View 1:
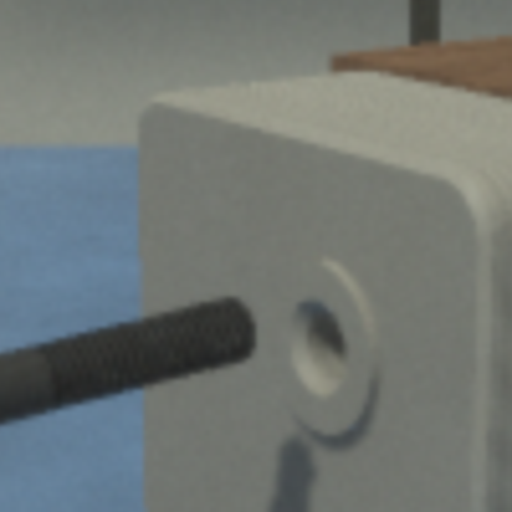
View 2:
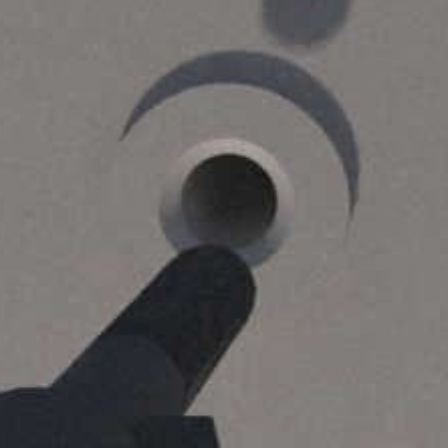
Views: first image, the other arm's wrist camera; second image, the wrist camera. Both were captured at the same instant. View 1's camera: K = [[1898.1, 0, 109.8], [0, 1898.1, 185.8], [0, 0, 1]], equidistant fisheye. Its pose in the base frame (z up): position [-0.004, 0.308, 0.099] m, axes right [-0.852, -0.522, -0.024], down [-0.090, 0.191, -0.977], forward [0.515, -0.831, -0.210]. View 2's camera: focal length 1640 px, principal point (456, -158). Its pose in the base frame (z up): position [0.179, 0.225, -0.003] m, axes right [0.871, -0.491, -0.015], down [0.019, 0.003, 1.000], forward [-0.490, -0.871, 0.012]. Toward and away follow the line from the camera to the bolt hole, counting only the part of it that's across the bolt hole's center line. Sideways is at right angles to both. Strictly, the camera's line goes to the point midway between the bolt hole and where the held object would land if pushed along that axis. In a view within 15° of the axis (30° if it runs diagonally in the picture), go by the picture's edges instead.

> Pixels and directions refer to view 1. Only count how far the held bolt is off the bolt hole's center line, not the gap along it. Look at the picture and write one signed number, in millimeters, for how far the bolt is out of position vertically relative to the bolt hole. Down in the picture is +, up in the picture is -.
-4 mm
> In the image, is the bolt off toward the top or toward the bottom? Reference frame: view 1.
Top
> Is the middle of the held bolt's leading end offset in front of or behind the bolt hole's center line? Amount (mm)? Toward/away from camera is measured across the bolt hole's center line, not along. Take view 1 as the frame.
In front, 1 mm
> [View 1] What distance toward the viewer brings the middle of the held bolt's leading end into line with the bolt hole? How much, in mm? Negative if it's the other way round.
-1
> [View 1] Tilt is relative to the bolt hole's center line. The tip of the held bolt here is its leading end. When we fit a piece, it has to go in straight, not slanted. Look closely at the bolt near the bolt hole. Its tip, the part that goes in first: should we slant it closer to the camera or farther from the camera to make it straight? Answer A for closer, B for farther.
A
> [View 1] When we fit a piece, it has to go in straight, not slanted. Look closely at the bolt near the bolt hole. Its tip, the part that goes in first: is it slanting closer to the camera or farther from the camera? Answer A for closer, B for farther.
B
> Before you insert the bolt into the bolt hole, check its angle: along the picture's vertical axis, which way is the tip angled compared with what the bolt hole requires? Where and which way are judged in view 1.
Up
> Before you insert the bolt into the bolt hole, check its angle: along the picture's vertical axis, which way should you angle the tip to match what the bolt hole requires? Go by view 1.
Down
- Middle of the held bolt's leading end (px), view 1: (238, 328)
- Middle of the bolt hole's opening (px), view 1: (317, 347)
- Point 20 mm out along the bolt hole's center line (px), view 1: (176, 376)
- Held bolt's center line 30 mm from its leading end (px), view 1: (16, 385)
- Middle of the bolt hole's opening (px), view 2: (226, 206)
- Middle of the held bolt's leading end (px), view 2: (209, 290)
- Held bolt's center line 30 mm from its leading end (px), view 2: (115, 406)
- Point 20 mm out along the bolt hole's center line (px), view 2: (189, 267)
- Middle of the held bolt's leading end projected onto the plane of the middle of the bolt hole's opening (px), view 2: (228, 254)
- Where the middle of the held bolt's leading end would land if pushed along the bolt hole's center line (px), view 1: (316, 313)
